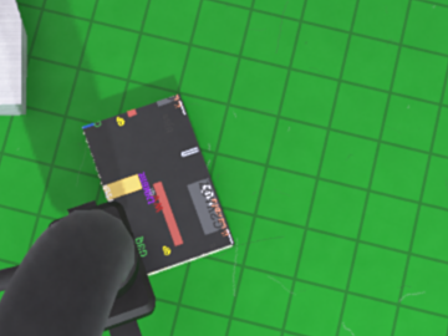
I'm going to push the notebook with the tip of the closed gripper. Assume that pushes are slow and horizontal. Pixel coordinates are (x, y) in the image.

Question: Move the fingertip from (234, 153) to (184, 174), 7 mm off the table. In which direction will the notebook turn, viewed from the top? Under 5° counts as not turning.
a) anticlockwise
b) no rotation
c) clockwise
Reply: b
